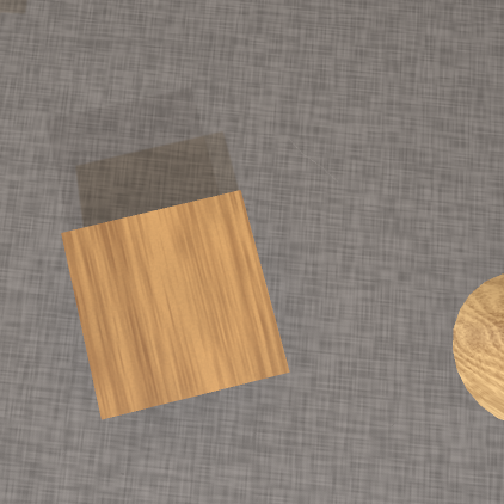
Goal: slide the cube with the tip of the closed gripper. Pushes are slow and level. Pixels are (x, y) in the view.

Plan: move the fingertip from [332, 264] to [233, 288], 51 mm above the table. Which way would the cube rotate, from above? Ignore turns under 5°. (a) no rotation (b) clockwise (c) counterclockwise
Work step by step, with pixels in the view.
In the view, it goes mostly left.
The center of mass is at [173, 306].
The push's line passes through the center of mass.
Pushing left, through the center of mass, slides it with almost no turn.
Answer: a
